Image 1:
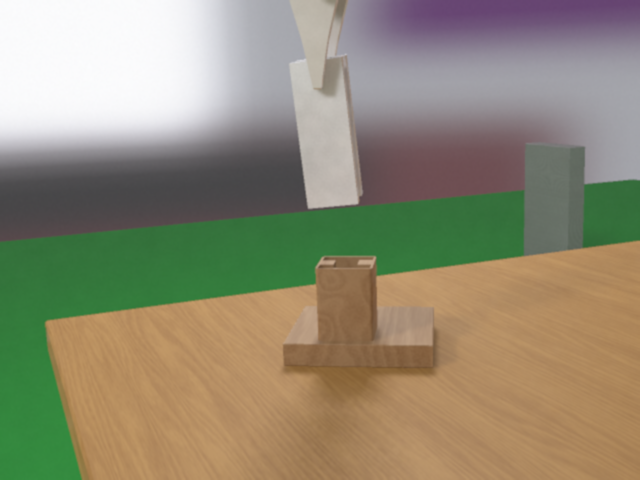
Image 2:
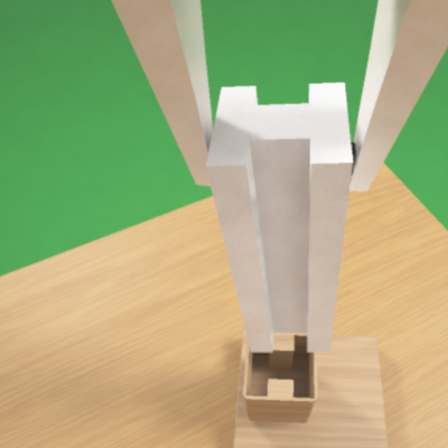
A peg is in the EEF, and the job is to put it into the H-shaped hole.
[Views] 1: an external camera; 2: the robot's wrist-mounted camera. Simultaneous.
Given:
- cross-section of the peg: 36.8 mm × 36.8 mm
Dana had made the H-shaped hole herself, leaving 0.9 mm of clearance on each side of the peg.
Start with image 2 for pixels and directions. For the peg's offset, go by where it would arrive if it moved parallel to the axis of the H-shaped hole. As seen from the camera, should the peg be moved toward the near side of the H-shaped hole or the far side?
near

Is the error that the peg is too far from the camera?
Yes

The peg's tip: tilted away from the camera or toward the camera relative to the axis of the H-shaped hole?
Toward

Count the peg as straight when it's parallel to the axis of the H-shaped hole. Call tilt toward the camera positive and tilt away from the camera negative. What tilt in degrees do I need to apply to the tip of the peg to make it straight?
-4°

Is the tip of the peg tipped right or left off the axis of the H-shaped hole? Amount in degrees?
Right, 5 degrees

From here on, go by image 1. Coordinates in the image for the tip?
[336, 200]

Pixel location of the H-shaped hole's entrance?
[346, 262]

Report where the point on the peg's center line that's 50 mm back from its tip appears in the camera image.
[327, 134]

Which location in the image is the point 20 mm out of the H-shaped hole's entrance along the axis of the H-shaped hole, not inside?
[345, 236]

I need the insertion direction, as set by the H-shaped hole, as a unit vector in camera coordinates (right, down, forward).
[0.04, 0.98, 0.19]

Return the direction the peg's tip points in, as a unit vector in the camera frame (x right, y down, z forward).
[0.12, 0.96, 0.25]

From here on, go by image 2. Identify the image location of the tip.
[290, 318]

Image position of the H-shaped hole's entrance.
[281, 364]

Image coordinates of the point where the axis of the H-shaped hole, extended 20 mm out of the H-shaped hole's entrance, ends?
[282, 351]

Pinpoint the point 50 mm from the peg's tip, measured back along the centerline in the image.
[287, 251]

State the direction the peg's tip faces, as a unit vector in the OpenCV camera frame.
[0.06, 0.55, 0.83]

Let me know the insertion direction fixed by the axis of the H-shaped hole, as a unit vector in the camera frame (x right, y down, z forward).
[-0.01, 0.48, 0.88]

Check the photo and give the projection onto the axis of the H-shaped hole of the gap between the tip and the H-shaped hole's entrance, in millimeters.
46.5 mm

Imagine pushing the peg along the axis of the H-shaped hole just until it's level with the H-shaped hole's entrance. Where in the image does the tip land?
[287, 353]

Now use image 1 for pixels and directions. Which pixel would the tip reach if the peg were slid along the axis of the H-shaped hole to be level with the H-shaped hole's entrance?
[337, 261]

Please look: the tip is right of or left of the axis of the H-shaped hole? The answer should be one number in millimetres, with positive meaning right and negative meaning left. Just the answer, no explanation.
-6.4
